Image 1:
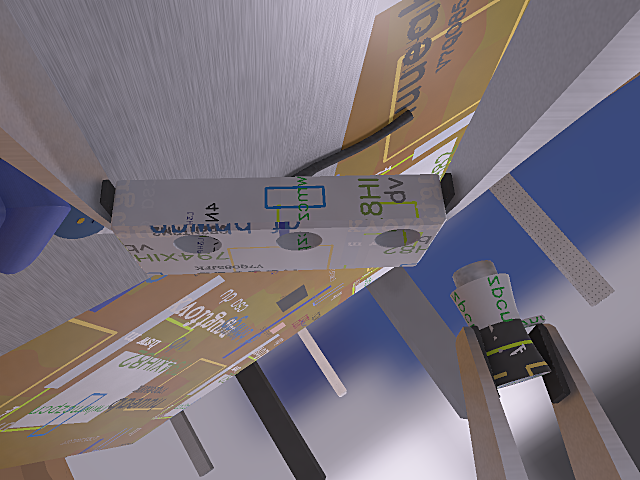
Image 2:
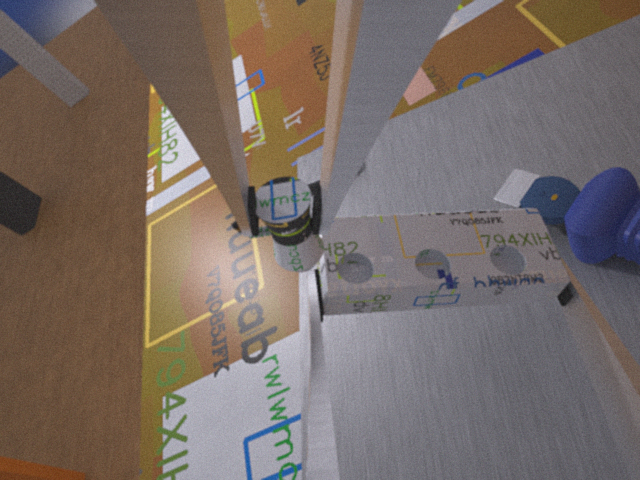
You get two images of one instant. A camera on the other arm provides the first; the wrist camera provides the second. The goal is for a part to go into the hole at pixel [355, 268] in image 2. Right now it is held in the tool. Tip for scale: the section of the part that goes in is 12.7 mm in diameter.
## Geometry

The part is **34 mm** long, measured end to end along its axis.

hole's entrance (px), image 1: (397, 238)
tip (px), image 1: (472, 269)
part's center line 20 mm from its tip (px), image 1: (498, 331)
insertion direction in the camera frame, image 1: [-0.06, -0.91, 0.40]
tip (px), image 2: (301, 258)
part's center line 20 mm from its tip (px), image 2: (291, 226)
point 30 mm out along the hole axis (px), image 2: (364, 219)
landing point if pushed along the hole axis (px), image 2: (301, 275)
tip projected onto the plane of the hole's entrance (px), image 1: (465, 233)

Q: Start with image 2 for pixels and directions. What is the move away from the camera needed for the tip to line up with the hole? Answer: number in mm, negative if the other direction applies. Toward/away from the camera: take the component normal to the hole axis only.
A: 6.1

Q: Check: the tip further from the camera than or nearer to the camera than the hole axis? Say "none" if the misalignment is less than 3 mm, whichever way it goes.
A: nearer

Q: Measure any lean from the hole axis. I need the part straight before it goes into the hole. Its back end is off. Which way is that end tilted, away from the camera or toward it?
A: Toward the camera.

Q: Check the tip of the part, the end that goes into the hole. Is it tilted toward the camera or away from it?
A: Away from it
